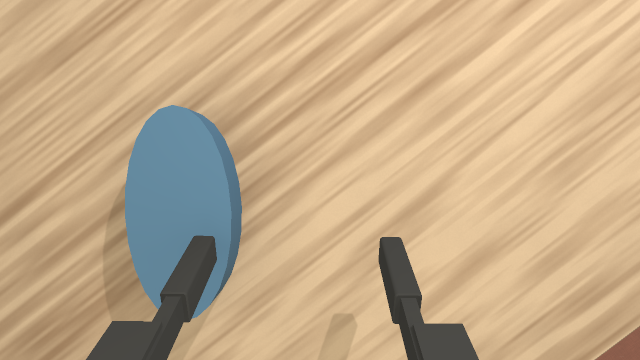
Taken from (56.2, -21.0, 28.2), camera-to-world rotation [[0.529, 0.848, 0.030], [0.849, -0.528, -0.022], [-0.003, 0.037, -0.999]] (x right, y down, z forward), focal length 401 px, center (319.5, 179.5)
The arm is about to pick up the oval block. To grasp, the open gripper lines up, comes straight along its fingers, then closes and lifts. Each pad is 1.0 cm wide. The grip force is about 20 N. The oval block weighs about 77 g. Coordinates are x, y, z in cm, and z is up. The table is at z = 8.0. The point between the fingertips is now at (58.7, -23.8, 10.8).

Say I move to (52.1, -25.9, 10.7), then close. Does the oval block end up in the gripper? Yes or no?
No

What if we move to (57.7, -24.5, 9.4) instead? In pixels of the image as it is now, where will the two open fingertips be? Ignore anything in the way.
(201, 231) and (351, 232)

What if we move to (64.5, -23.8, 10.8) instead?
(286, 358) and (447, 359)
